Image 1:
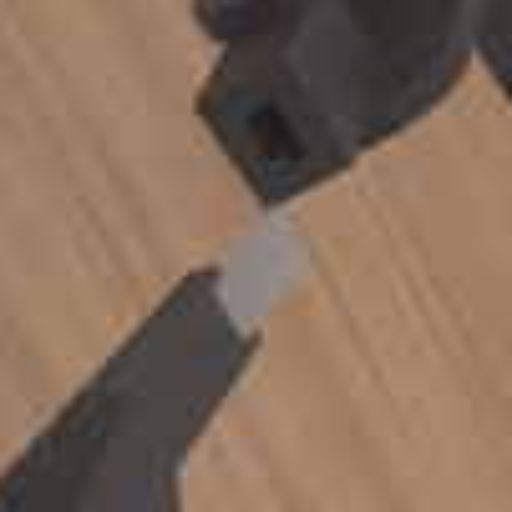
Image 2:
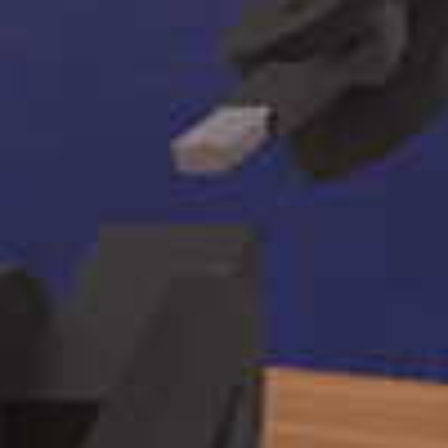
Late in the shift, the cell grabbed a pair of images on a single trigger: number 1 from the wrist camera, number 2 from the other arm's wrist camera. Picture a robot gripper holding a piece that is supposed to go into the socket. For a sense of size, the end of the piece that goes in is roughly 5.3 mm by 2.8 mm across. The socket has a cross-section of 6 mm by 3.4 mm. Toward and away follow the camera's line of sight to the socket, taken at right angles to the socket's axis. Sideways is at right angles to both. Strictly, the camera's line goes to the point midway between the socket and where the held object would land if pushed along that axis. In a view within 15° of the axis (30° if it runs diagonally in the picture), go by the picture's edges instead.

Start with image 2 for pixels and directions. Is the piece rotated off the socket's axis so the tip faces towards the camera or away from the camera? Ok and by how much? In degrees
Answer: 8 degrees towards
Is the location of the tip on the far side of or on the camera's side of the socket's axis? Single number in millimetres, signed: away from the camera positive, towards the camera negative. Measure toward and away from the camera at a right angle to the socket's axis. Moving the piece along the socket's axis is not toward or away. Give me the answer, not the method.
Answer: -0.4
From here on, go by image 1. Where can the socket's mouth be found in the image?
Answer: (274, 136)
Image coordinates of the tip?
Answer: (280, 235)
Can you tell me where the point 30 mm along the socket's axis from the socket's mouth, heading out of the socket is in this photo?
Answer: (207, 299)
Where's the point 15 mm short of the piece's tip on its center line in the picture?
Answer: (206, 330)
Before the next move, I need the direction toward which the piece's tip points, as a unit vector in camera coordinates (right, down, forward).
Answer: [0.18, -0.32, 0.93]
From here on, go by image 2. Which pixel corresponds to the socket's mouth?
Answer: (185, 275)
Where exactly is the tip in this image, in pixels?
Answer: (201, 158)
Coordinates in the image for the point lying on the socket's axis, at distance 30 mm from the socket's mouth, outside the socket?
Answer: (266, 115)
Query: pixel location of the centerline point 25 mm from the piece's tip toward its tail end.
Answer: (283, 93)
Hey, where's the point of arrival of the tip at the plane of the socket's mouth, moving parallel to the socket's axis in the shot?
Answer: (148, 253)
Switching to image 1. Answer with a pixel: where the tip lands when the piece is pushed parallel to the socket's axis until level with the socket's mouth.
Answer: (311, 151)
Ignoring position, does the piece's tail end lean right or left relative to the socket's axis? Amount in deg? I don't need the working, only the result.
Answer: 10 degrees left
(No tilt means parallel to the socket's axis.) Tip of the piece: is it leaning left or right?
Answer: Right.
